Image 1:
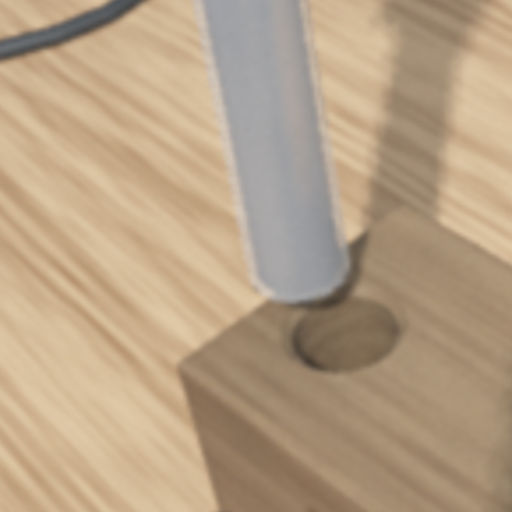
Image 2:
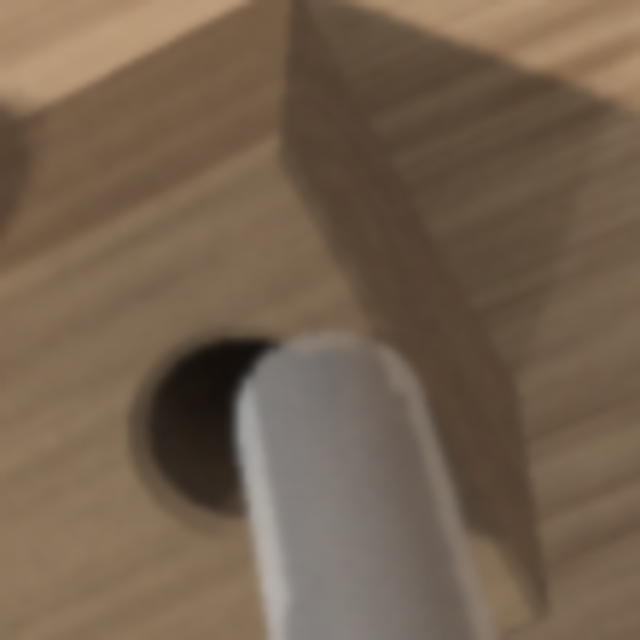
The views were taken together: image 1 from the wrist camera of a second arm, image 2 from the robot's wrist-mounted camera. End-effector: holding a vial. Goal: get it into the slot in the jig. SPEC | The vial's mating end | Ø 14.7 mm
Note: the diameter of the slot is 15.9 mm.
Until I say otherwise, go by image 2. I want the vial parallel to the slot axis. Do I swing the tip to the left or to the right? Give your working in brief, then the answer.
Tip at (330, 414)
30 mm back along its center line: (368, 581)
If it were straight, that would be at (327, 572)
The difference has a component of 41.6 px to the right
At about 14.41 px/mm, that's 41.6 / 14.41 = 2.9 mm
Its back end leans asin(2.9 / 30) = 6° that way, so its tip points to the left
Answer: Right
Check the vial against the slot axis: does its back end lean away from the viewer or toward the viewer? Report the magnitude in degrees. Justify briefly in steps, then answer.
If it were straight, the vial would be seen about 21° from end-on
It's seen about 23° from end-on
Its back end leans 23 - 21 = 2° away from the viewer, so its tip points toward the viewer
Answer: 2° away
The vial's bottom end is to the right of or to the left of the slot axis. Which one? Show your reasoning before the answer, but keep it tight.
Tip at (330, 414), slot at (244, 434)
Gap along the axis ≈ 5.7 mm
Pushed straight in, it lands at (330, 388)
Its miss has a component of 84.1 px to the right
Scale that way ≈ 12.46 px/mm
Offset = 84.1 / 12.46 = 6.7 mm
Answer: Right
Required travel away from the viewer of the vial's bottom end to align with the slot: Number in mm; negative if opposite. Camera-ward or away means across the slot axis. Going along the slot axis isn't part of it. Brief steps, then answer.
Image 2: tip at (330, 414), slot at (244, 434)
Image 1: tip at (300, 275), slot at (343, 327)
Let g be the gap along the axis, d the offset away from image 2's camera, and s the offset to the right in image 2
s ≈ 6.8 mm
In image 2 it looks -2.1 mm out along the axis: 0.37 g + 0.93 d - 0.03 s = -2.1
In image 1 it looks 8.6 mm out along the axis: 0.73 g + 0.05 d + 0.69 s = 8.6
Solving: g = 5.6 mm, d = -4.3 mm
Answer: 4.3
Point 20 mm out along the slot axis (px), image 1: (324, 223)
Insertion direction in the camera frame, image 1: [0.10, 0.76, 0.64]
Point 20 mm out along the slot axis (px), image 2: (235, 534)
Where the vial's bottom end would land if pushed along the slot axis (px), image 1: (306, 303)
